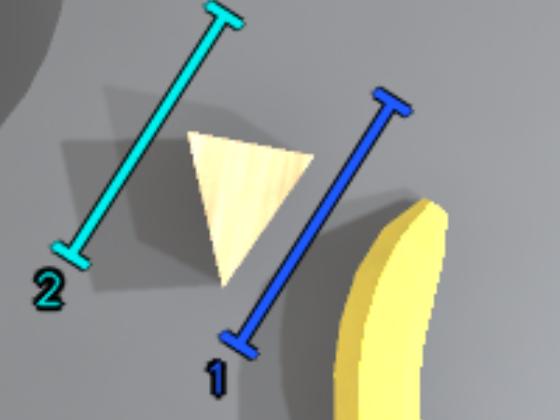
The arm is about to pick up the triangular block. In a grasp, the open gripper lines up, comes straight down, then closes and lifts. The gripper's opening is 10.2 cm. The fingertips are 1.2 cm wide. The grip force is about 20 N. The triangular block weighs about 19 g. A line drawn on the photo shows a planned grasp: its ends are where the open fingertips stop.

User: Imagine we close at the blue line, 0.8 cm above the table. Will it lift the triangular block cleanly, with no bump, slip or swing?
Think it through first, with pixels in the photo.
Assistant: Open fingertips: (238, 345) and (392, 102)
Way in: clear.
Between the pads: nothing. They close 0.8 cm to the side of it.
Answer: No
